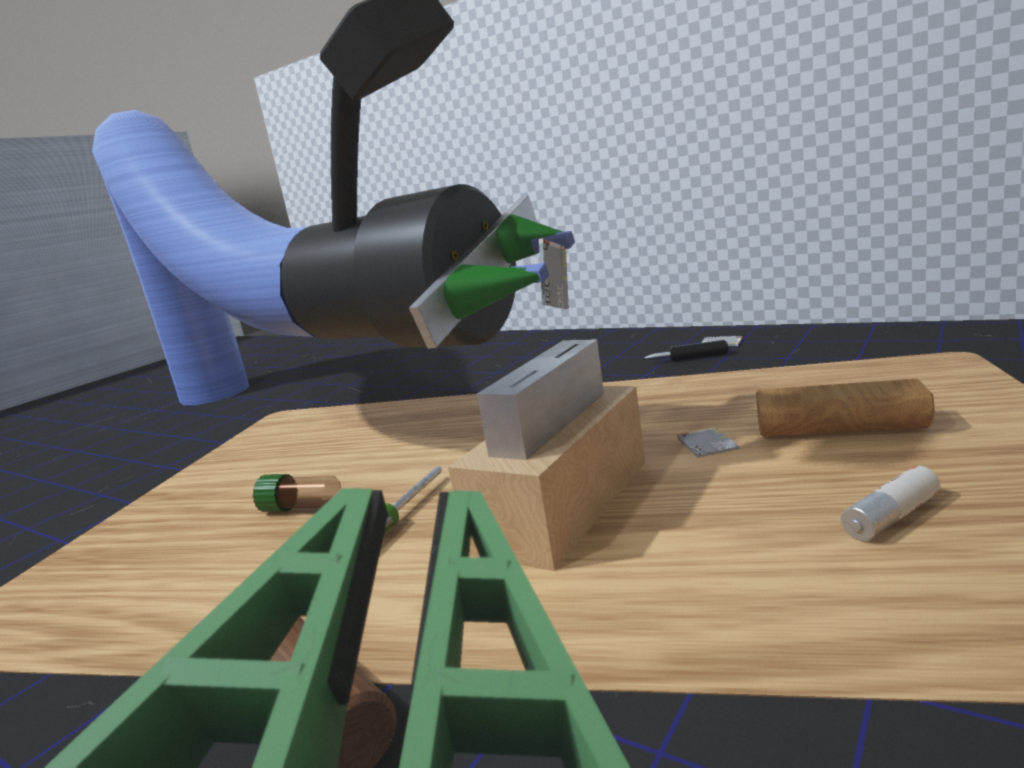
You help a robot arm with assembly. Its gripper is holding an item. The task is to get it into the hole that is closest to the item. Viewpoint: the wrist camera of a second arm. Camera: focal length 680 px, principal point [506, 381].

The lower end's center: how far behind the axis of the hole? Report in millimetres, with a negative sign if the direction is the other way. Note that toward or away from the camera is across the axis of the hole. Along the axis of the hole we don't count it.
1.5

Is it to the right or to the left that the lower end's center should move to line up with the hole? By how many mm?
2.4 mm right

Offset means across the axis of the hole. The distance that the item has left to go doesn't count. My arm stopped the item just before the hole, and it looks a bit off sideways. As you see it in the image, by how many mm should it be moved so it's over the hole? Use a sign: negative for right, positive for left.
-2.4 mm

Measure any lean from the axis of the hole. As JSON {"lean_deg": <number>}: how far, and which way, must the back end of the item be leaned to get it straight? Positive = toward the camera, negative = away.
{"lean_deg": 18}

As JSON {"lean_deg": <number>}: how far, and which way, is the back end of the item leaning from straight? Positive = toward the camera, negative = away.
{"lean_deg": -18}

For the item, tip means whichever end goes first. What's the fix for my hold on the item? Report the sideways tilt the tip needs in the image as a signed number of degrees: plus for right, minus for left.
6°

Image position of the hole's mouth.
[567, 350]

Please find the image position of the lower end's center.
[555, 306]

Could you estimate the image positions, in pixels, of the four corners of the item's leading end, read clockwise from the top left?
[541, 304], [545, 304], [568, 308], [565, 309]

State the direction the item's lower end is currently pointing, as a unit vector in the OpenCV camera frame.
[0.04, 1.00, -0.03]

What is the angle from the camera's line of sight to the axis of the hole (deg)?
76

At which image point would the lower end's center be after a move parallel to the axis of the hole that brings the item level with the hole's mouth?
[562, 350]

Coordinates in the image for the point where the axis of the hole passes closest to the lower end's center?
[560, 306]
